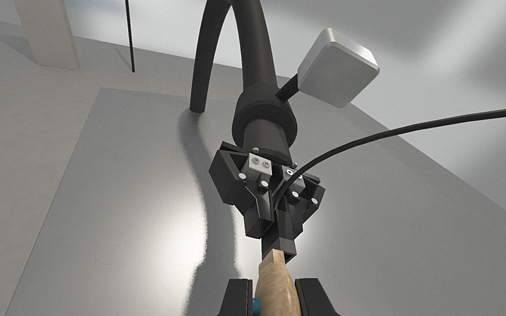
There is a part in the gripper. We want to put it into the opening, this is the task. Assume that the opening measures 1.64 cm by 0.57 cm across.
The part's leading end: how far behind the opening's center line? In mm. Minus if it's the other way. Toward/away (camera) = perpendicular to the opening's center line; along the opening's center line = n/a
-5.1
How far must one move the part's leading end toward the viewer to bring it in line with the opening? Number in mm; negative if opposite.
-5.1
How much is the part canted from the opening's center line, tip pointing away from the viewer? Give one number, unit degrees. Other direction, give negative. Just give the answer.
1
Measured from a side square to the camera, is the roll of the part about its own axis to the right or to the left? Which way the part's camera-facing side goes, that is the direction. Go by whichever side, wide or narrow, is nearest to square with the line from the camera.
right
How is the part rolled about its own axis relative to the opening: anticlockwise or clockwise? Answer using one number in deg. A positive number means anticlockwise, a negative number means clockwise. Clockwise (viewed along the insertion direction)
2
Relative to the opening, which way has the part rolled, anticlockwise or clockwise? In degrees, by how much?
anticlockwise, 2°
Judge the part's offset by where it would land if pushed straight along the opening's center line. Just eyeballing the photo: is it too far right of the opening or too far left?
It's too far left.
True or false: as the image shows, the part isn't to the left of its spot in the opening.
False
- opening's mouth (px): (278, 261)
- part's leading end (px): (270, 258)
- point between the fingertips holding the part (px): (273, 295)
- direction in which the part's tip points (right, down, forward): [-0.01, -0.56, 0.83]
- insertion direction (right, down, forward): [0.00, -0.58, 0.81]
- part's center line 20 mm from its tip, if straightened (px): (273, 309)
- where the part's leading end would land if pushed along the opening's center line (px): (270, 256)
